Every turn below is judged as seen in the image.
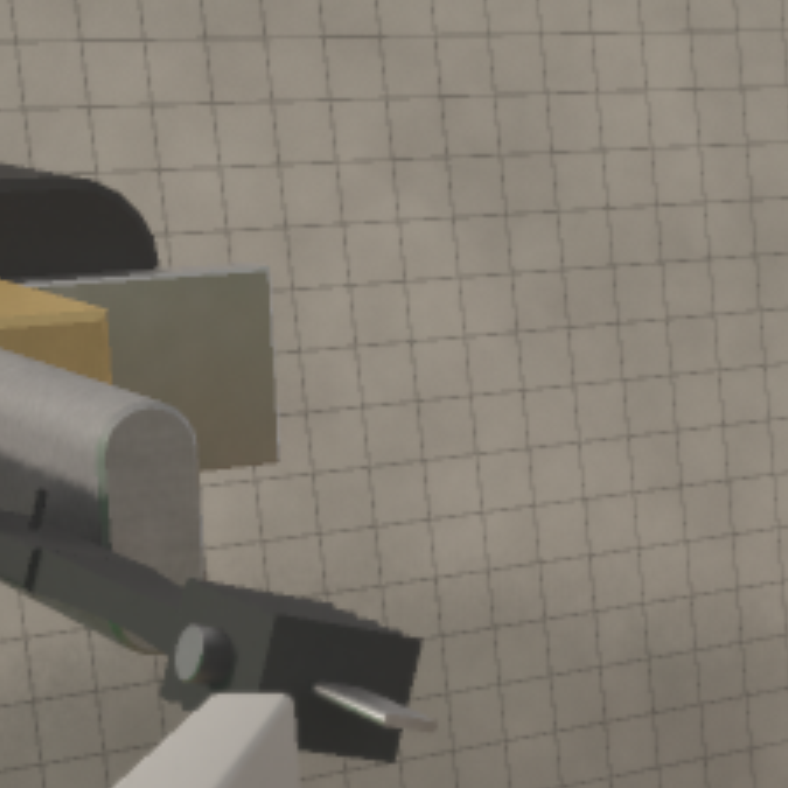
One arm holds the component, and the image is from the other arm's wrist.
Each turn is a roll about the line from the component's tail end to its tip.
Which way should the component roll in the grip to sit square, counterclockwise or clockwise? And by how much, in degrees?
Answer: counterclockwise, 17 deg
